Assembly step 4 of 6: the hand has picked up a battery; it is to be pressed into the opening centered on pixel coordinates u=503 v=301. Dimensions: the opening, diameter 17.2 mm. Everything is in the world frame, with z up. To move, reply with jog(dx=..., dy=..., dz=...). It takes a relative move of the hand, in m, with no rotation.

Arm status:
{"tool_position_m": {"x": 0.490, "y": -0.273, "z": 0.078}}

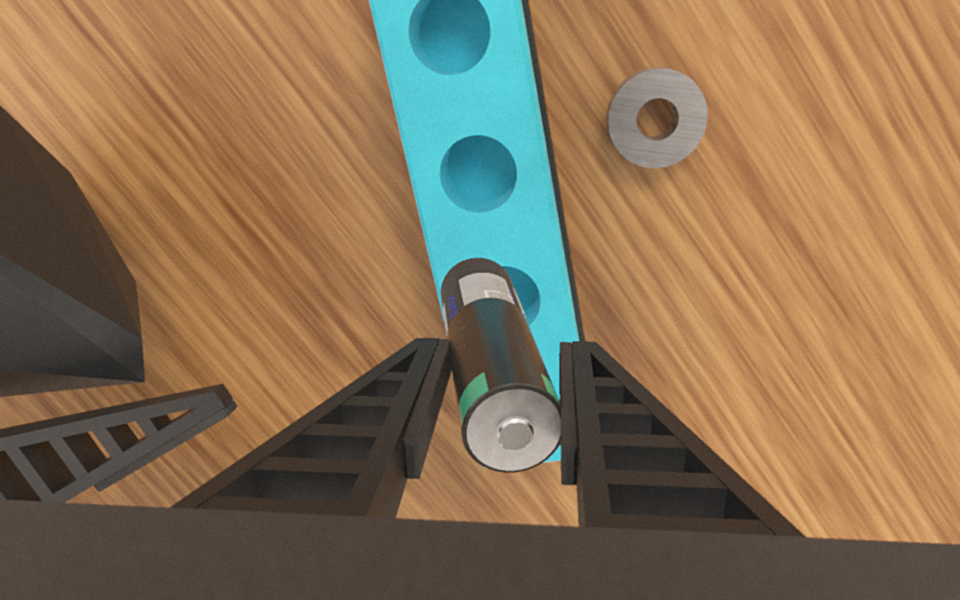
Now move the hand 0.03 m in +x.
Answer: jog(dx=0.030, dy=0.000, dz=0.000)
